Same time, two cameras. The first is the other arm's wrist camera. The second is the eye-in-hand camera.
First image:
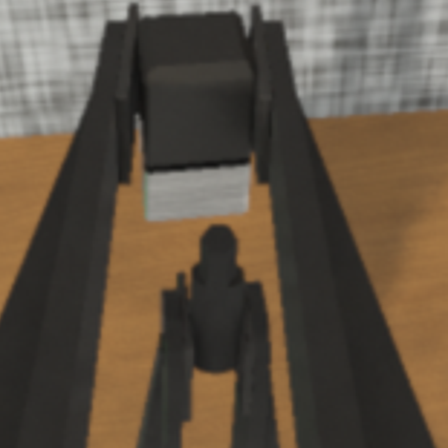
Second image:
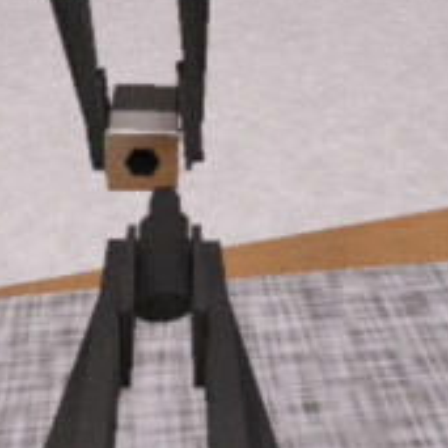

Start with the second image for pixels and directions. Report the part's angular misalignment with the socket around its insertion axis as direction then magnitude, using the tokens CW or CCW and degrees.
CCW 12
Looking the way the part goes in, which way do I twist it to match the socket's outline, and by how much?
Clockwise, 12°
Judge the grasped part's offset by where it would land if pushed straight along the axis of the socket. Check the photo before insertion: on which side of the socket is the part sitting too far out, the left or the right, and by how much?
The right, 4.0 mm
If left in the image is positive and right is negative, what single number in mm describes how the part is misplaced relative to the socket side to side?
-4.0 mm
